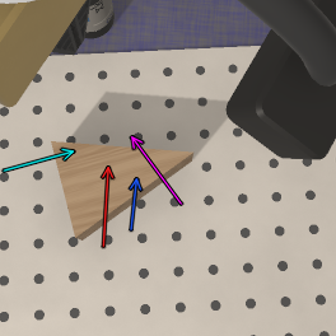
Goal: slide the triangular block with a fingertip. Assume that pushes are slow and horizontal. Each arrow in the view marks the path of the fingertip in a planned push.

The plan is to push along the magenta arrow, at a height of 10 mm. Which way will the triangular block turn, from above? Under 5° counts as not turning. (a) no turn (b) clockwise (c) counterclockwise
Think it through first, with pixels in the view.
The push goes from (181, 203) to (132, 137).
In the view, it goes mostly up.
The center of mass is at (109, 180).
The push's line passes right of the center of mass.
Pushing up, right of the center of mass, turns it counterclockwise.
Answer: c
